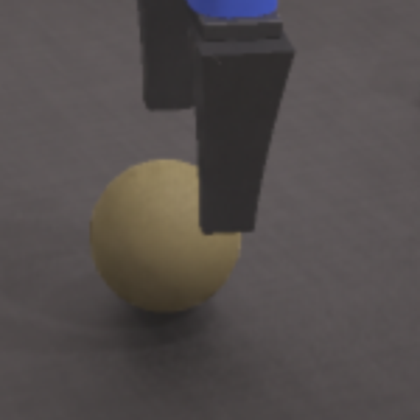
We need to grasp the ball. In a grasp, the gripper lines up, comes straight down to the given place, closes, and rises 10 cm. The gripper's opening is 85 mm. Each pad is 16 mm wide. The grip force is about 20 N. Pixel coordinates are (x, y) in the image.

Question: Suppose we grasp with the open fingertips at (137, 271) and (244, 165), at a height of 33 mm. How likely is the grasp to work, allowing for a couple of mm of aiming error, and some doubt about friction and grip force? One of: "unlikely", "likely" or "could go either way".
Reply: could go either way
